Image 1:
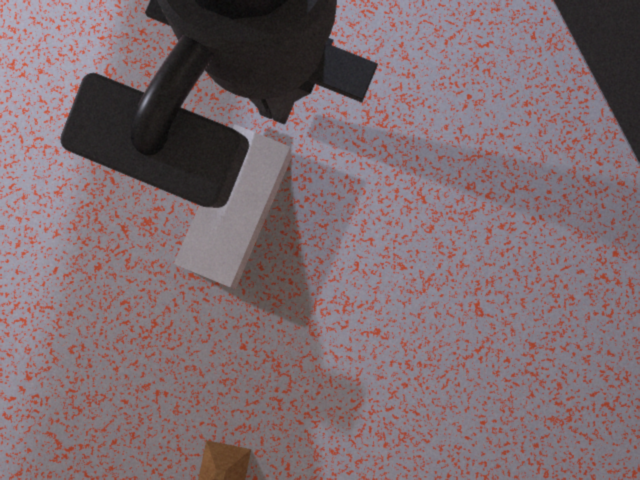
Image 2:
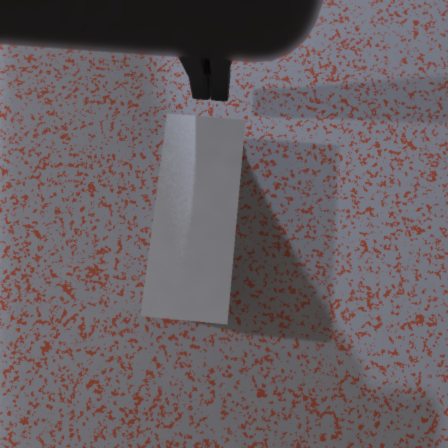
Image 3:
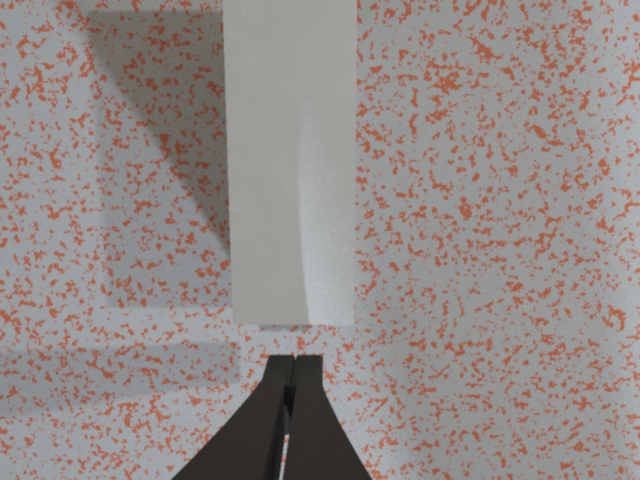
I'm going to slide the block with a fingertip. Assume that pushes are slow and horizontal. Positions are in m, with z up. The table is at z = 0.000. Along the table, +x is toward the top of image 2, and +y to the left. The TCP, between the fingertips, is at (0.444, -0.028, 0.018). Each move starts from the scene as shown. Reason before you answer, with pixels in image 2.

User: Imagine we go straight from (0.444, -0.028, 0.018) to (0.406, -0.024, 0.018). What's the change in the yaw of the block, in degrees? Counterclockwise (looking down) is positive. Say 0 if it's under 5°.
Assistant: Center of mass: (197, 219)
Path: (211, 86) to (203, 156)
The line of the push goes through the center of mass.
That leaves almost no lever to turn it.
Answer: 0

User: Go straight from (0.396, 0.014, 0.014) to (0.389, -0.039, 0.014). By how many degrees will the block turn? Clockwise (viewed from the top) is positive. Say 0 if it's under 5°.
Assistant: Center of mass: (197, 219)
Path: (127, 178) to (232, 191)
Looking along the push, its line passes 0.016 m left of the center of mass.
Pushing on the left turns it clockwise.
Answer: 41

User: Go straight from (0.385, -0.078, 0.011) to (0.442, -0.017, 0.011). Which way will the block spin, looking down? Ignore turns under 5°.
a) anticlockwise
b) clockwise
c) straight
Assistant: Center of mass: (197, 219)
Path: (310, 201) to (191, 97)
Looking along the push, its line passes 0.046 m right of the center of mass.
Pushing on the right turns it counterclockwise.
Answer: a

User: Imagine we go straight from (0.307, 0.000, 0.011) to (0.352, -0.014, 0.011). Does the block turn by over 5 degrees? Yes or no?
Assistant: Center of mass: (197, 219)
Path: (150, 363) to (182, 267)
The line of the push goes through the center of mass.
That leaves almost no lever to turn it.
Answer: No

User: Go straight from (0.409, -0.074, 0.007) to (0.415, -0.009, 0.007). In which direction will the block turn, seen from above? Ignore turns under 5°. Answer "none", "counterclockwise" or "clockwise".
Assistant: Center of mass: (197, 219)
Path: (299, 159) to (176, 149)
Looking along the push, its line passes 0.038 m right of the center of mass.
Pushing on the right turns it counterclockwise.
Answer: counterclockwise

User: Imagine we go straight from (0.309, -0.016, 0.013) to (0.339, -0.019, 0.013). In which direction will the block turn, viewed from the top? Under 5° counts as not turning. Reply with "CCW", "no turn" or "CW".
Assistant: Center of mass: (197, 219)
Path: (184, 360) to (191, 294)
Looking along the push, its line passes 0.001 m right of the center of mass.
That leaves almost no lever to turn it.
Answer: no turn
